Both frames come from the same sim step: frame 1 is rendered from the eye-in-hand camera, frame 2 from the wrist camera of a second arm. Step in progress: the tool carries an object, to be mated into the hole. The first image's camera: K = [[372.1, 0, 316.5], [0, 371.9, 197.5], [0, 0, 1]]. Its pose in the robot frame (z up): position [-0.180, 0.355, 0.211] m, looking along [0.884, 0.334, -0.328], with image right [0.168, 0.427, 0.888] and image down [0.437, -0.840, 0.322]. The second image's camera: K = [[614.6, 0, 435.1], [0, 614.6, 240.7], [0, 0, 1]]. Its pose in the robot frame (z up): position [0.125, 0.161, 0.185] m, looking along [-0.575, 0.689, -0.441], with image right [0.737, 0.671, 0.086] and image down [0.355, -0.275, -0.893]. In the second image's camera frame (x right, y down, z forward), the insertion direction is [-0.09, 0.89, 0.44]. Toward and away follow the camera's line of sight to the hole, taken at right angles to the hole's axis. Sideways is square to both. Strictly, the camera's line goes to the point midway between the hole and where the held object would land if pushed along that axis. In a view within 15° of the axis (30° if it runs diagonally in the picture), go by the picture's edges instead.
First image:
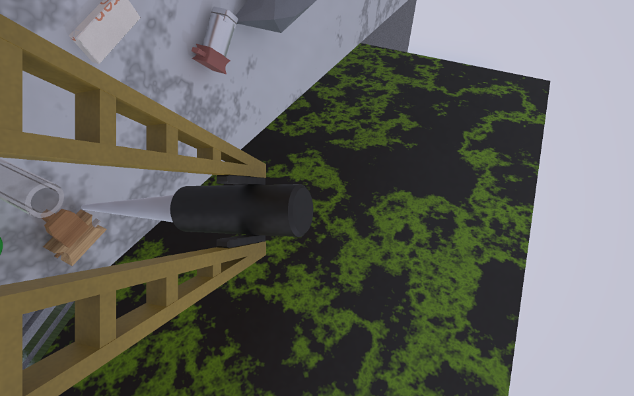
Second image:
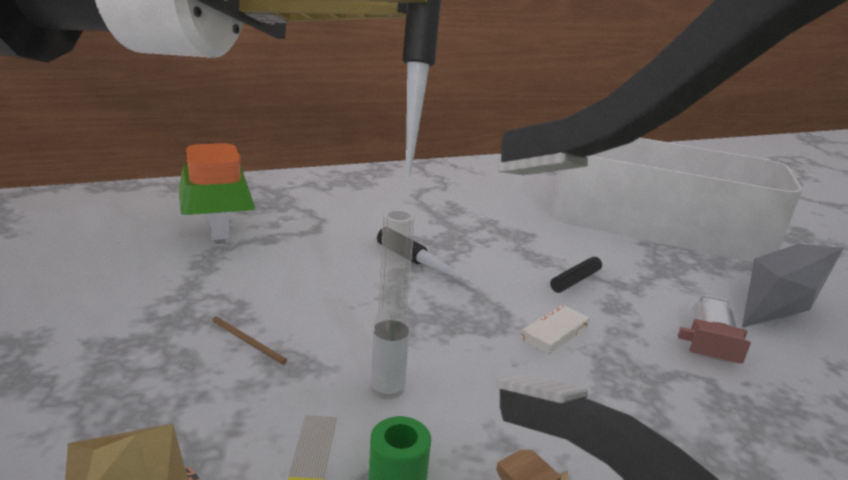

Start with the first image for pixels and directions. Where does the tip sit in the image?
(83,207)
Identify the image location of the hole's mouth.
(45,200)
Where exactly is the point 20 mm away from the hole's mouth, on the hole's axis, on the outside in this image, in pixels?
(78,216)
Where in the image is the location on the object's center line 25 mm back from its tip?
(128,207)
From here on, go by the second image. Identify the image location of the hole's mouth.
(399,215)
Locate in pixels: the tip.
(408,177)
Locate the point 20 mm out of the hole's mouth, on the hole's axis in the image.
(401,176)
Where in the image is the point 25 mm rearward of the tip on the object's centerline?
(412,124)
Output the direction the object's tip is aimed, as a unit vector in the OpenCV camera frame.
[-0.10, 0.99, 0.12]
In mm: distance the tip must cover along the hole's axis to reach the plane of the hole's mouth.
19 mm
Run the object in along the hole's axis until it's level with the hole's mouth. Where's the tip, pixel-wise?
(405,213)
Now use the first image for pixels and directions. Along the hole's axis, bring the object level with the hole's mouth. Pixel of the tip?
(52,192)
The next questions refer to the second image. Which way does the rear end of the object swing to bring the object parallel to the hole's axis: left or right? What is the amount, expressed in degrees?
left, 1.3°
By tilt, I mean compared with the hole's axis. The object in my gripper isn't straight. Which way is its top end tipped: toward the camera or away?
Away from the camera.
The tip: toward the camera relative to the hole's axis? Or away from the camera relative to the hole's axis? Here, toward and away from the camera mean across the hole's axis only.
away
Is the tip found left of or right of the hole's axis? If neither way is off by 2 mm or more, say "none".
right
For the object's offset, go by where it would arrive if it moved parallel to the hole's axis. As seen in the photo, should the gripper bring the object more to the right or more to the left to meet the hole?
It should bring it more to the left.
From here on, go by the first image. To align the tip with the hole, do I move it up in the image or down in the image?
down
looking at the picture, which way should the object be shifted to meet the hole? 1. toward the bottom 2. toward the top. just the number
1
